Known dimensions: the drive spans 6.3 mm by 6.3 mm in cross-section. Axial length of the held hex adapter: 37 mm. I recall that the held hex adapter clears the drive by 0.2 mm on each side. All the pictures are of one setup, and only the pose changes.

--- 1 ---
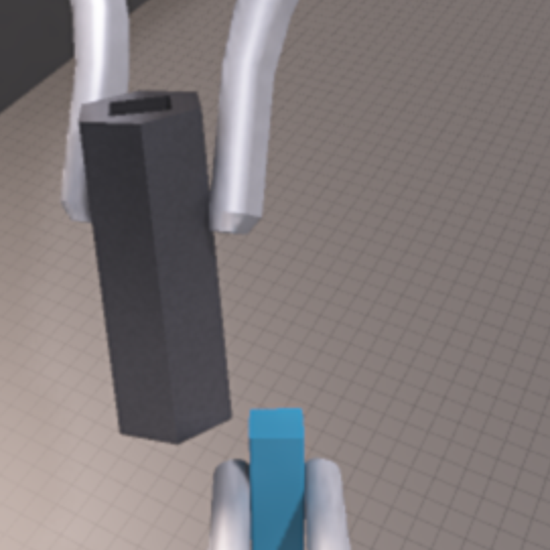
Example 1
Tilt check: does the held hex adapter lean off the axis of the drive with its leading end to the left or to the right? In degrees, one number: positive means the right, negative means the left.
3.9
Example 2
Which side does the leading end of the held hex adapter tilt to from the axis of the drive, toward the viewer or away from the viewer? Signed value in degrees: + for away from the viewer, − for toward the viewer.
0.7
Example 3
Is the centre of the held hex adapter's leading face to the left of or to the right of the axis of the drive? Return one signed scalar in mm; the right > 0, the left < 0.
-12
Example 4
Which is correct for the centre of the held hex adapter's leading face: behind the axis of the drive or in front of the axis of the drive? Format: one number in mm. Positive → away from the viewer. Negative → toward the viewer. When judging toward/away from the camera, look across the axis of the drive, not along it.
1
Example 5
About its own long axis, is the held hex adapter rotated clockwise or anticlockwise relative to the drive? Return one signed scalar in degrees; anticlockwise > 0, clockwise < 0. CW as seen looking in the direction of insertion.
7.0
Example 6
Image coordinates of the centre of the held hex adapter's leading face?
[175, 410]
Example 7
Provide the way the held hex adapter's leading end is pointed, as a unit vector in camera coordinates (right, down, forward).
[0.08, 0.96, 0.25]

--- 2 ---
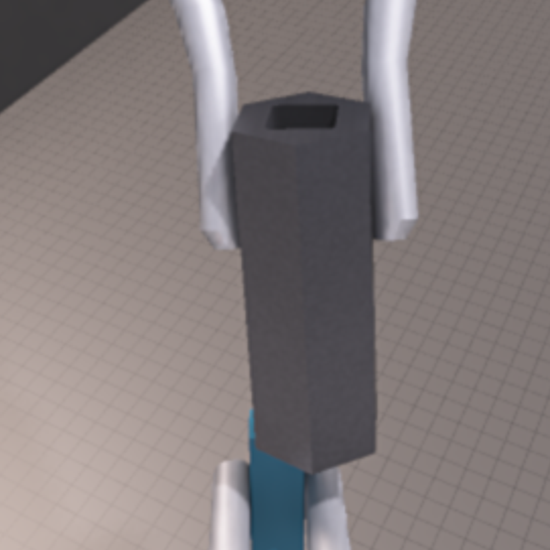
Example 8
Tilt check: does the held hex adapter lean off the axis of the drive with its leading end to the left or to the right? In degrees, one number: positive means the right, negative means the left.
2.5
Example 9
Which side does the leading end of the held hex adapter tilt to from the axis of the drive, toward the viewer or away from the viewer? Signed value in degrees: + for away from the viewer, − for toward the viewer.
6.2
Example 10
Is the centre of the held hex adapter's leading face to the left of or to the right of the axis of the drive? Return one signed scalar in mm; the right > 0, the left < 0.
5
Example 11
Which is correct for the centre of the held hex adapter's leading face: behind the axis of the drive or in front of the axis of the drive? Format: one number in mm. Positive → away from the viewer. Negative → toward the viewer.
-6
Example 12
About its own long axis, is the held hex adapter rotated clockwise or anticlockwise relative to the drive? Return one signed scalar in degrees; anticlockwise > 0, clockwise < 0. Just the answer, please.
-8.0
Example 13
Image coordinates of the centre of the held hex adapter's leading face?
[317, 430]
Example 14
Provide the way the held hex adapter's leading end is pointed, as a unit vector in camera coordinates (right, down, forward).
[0.06, 0.94, 0.34]

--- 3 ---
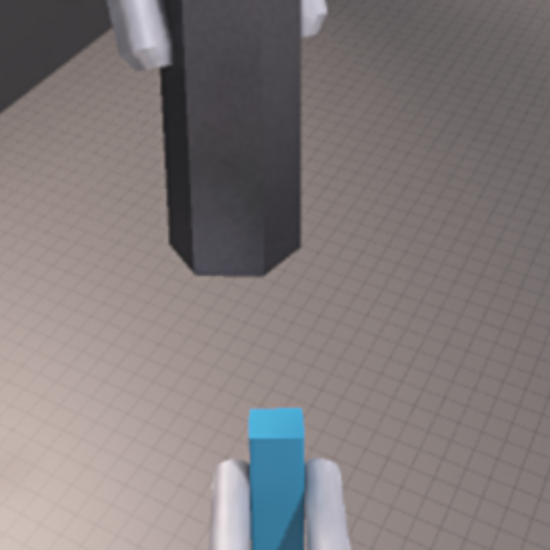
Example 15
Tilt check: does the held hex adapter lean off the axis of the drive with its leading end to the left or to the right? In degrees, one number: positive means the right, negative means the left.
0.2
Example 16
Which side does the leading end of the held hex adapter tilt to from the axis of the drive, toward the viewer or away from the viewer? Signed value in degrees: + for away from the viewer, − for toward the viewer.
7.0
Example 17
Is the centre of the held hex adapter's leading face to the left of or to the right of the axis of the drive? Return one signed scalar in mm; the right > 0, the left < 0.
-4
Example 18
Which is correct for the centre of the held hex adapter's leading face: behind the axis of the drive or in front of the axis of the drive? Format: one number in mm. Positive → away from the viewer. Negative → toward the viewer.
1
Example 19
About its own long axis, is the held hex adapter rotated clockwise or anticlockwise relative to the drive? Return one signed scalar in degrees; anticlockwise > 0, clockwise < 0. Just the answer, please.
25.8
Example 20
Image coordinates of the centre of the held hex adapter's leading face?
[234, 248]
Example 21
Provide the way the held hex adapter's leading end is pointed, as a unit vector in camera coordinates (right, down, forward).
[0.02, 0.93, 0.36]

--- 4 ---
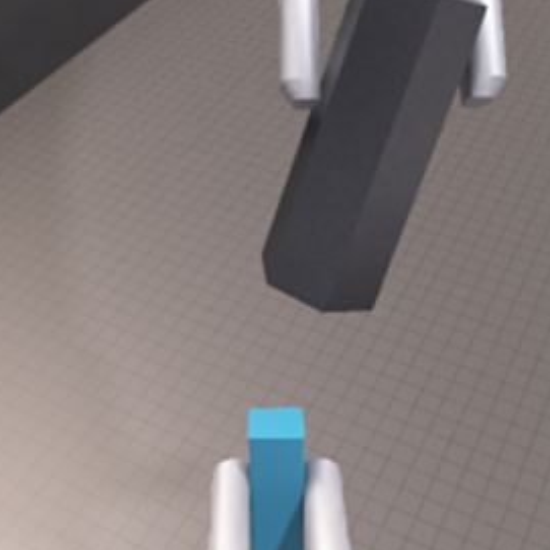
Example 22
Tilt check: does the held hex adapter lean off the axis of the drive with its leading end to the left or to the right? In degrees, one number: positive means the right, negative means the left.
-18.4
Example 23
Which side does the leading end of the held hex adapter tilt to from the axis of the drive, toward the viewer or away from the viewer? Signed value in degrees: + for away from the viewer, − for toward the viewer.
0.8
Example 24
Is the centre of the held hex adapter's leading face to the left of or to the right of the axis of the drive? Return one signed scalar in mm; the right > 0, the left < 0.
5
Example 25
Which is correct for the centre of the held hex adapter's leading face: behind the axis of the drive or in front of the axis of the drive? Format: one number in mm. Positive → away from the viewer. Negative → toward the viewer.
4
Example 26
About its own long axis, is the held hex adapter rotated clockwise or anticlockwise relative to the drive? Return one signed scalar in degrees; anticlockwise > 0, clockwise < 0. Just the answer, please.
4.3
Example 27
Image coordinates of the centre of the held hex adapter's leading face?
[314, 283]
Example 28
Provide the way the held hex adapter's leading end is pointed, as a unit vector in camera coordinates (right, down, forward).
[-0.30, 0.92, 0.25]

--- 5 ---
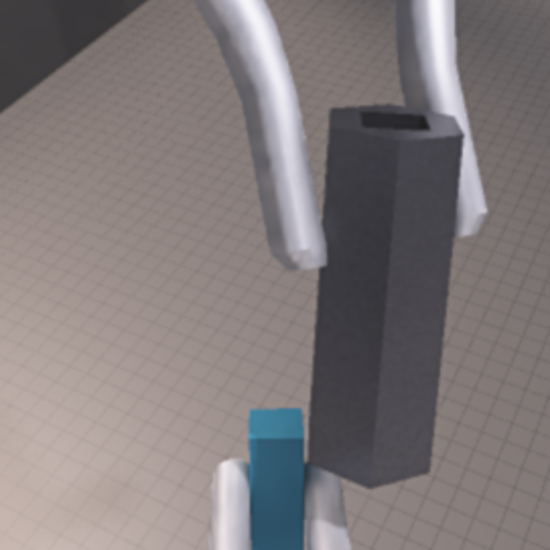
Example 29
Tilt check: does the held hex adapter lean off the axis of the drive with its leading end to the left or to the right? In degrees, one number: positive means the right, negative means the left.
-3.5
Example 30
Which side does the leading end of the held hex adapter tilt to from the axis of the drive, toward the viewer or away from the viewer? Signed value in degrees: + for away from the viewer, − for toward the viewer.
-0.4
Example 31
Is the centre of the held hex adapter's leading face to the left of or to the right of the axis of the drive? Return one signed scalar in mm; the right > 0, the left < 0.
10
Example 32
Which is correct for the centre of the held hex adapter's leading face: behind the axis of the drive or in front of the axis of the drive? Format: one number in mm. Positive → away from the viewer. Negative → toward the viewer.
-7
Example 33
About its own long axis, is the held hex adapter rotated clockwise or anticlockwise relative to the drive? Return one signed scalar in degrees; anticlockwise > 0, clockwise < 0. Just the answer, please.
-3.9
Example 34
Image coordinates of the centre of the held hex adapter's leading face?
[366, 449]
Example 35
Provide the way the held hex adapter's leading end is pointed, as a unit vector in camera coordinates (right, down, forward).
[-0.05, 0.97, 0.24]

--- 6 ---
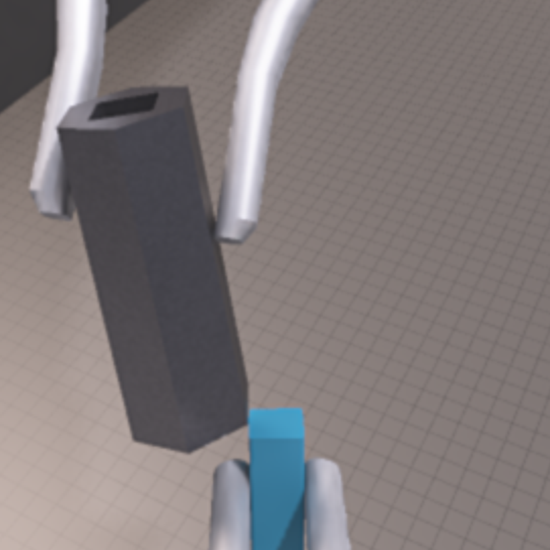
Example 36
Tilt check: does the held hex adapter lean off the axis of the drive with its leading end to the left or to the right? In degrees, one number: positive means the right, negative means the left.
9.2
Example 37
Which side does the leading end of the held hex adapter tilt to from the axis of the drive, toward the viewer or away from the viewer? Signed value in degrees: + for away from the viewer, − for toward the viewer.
2.7
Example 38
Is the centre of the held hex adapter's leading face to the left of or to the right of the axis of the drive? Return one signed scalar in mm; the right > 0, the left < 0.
-10
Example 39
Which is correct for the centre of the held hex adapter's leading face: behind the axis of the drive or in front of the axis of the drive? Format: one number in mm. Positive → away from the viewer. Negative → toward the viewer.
-2
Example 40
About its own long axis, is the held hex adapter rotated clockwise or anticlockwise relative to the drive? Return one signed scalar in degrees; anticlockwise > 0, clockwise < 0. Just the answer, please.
-0.3
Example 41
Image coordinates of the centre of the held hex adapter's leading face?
[193, 415]
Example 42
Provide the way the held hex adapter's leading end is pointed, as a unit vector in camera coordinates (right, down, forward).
[0.17, 0.94, 0.29]

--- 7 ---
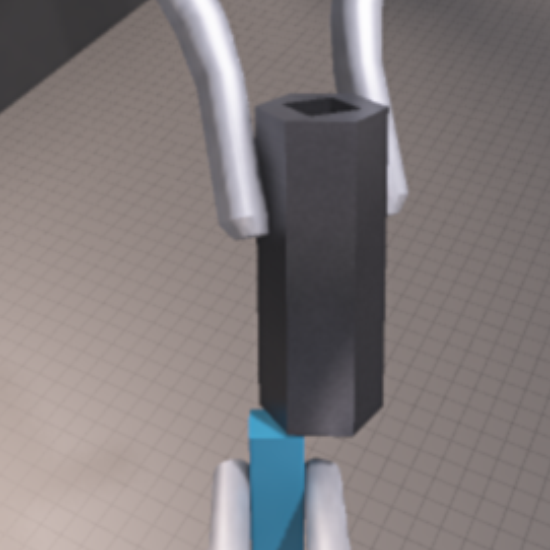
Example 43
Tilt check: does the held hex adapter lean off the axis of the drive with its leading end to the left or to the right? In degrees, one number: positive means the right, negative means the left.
0.0
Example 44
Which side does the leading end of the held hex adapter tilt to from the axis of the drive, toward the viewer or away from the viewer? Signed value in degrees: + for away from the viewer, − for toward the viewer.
0.0
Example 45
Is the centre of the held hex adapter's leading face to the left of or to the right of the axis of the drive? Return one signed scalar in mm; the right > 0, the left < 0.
5
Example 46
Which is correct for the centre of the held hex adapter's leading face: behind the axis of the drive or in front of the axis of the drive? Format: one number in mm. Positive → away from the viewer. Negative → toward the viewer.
3
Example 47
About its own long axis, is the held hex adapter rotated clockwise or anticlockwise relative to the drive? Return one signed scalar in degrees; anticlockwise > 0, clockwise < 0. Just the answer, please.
26.1
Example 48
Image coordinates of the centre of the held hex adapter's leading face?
[320, 407]
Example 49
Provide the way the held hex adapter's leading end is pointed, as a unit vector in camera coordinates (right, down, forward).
[0.01, 0.97, 0.24]

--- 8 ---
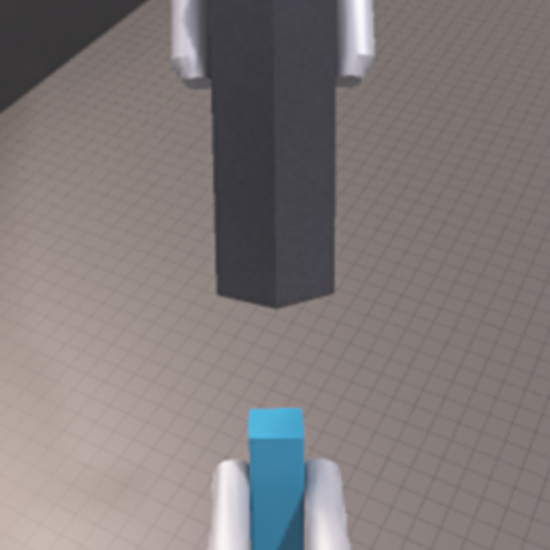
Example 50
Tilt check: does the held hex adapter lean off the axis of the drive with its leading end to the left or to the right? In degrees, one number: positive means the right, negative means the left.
0.0
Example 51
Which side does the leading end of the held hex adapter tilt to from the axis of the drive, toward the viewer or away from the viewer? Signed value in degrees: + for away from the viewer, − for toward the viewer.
0.0
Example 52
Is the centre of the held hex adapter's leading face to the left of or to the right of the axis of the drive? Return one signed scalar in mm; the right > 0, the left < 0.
0
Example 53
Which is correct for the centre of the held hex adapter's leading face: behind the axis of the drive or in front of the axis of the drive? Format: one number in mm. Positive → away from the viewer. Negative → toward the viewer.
0
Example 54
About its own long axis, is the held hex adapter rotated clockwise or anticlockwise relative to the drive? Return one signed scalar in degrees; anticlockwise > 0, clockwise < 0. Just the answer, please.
0.0
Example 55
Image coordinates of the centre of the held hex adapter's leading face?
[274, 281]
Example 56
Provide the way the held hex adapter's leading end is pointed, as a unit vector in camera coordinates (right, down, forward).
[0.01, 0.97, 0.24]
